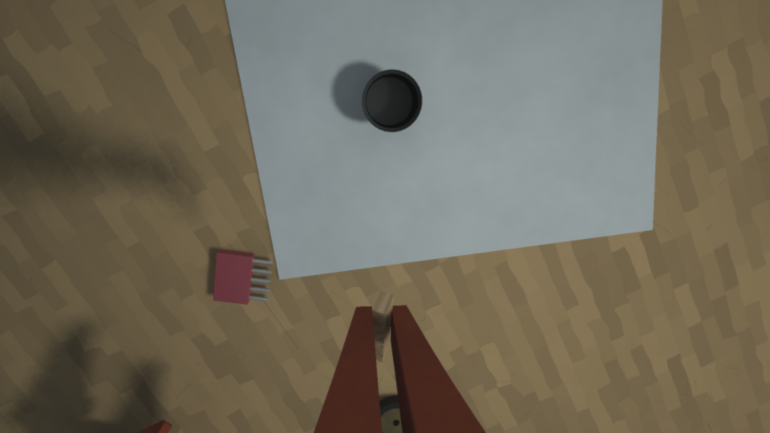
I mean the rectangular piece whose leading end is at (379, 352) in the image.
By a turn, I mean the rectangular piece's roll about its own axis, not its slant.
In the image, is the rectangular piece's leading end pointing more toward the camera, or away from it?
away
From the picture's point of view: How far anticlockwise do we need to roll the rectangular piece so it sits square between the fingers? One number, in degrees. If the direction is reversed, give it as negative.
22.1
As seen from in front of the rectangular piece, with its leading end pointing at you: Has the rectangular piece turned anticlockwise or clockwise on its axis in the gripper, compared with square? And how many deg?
anticlockwise, 22.1°
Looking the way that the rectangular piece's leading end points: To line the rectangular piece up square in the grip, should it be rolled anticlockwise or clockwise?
anticlockwise
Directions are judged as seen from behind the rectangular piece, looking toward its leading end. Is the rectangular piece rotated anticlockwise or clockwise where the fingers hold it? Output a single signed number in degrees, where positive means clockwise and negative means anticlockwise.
22.1
